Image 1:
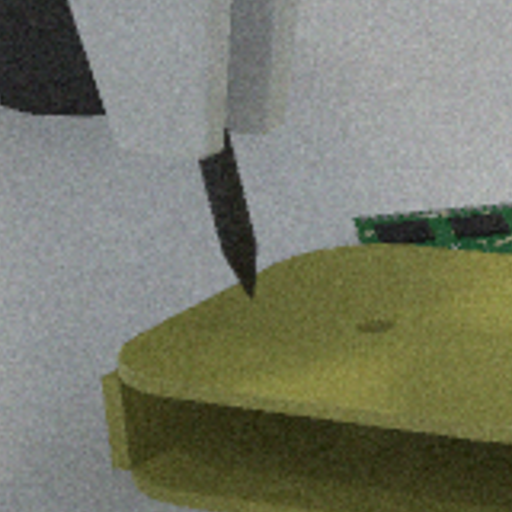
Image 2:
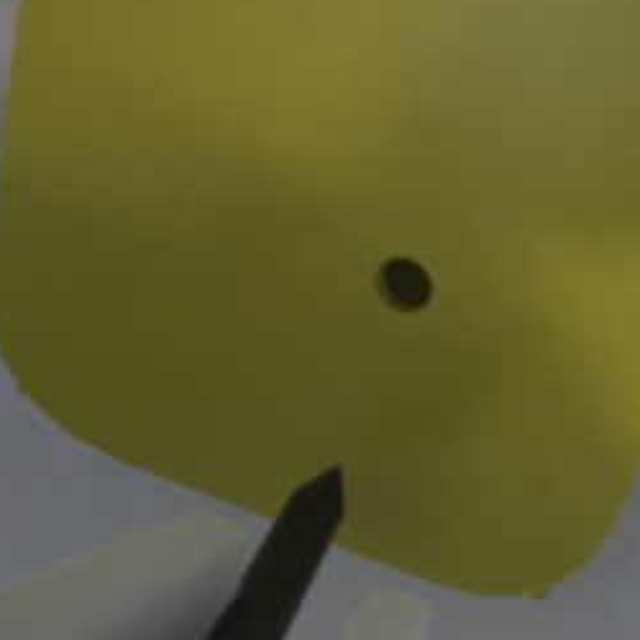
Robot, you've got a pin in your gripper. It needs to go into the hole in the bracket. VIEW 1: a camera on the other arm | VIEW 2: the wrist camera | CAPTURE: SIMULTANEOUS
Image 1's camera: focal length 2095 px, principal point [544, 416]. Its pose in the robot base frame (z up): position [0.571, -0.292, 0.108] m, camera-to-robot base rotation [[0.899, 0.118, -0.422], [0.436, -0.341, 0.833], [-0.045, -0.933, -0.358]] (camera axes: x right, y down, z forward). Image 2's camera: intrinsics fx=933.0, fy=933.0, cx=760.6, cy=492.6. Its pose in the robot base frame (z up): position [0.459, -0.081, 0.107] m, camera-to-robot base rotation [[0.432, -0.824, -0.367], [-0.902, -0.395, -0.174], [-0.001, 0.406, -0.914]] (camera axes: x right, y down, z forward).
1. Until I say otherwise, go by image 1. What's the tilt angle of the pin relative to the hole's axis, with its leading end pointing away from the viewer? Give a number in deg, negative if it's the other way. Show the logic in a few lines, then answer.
If it were straight, the pin would be seen about 73° from end-on
It's seen about 67° from end-on
Its tail end leans 73 - 67 = 6° toward the viewer, so its leading end points away from the viewer
Answer: 6

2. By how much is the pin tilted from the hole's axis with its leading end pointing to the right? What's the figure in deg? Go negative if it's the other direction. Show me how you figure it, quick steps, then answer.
Leading end at [252, 297]
20 mm back along its center line: [218, 166]
If it were straight, that would be at [238, 158]
The difference has a component of 19.8 px to the left
At about 7.37 px/mm, that's 19.8 / 7.37 = 2.7 mm
Its tail end leans asin(2.7 / 20) = 8° that way, so its leading end points to the right
Answer: 8

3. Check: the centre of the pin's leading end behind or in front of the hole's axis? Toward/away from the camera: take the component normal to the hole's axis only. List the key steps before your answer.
Image 1: leading end at [252, 297], hole at [375, 326]
Image 2: leading end at [337, 468], hole at [403, 285]
Let g be the gap along the axis, d the offset away from image 1's camera, and s the offset to the right in image 1
s ≈ -16.7 mm
In image 1 it looks 5.4 mm out along the axis: 0.95 g + 0.31 d + 0.01 s = 5.4
In image 2 it looks 15.6 mm out along the axis: 0.4 g + 0.86 d - 0.32 s = 15.6
Solving: g = 2.3 mm, d = 10.8 mm
Answer: behind
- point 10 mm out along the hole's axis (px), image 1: [370, 256]
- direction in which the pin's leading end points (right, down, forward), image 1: [0.16, 0.87, 0.47]
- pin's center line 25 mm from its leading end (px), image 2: [254, 623]
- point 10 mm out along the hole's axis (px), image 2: [362, 309]
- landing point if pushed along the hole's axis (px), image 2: [346, 460]
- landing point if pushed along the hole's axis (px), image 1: [253, 312]
